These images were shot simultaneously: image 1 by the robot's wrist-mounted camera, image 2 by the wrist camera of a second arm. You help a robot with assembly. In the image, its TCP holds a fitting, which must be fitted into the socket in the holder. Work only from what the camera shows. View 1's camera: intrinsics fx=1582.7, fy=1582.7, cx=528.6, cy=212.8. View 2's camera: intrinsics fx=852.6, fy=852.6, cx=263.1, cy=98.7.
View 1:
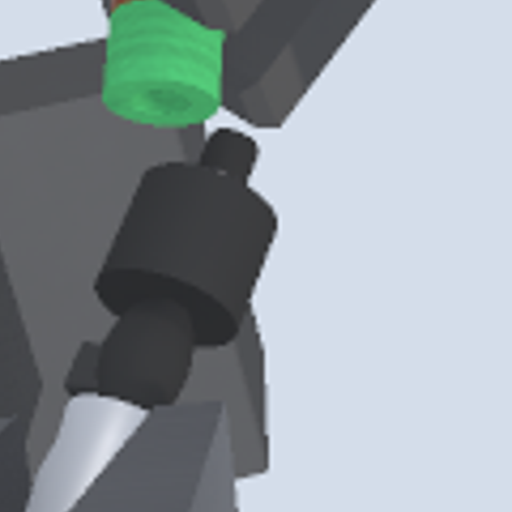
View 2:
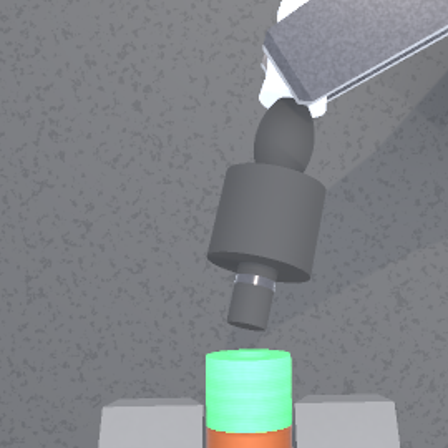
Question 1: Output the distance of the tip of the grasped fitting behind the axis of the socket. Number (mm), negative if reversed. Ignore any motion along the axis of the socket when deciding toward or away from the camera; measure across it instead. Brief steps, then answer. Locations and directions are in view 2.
View 2: tip at (246, 326), socket at (248, 354)
View 1: tip at (235, 143), socket at (161, 103)
Let g be the gap along the axis, d the offset away from view 2's camera, and s the offset to the right in view 2
s ≈ -0.2 mm
In view 2 it looks 2.9 mm out along the axis: 0.99 g + 0.13 d = 2.9
In view 1 it looks 6.2 mm across the axis (right is positive): -0.96 d - 0.27 s = 6.2
Solving: g = 3.8 mm, d = -6.4 mm
Answer: -6.4
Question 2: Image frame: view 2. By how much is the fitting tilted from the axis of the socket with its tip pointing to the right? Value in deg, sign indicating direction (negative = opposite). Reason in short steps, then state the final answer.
Tip at (246, 326)
20 mm back along its center line: (282, 151)
If it were straight, that would be at (244, 138)
The difference has a component of 39.1 px to the right
At about 8.93 px/mm, that's 39.1 / 8.93 = 4.4 mm
Its tail end leans asin(4.4 / 20) = 13° that way, so its tip points to the left
Answer: -13
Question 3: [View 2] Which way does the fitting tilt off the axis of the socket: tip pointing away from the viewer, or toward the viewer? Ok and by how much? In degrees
toward, 14°
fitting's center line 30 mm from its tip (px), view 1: (100, 469)
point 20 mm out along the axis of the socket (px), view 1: (144, 333)
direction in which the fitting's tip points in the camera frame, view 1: [0.23, -0.82, 0.53]
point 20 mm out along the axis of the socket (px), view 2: (246, 176)
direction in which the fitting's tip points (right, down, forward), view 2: [-0.20, 0.90, -0.39]
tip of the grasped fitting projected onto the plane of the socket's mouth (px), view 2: (246, 363)
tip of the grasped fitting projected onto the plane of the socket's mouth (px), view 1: (237, 102)
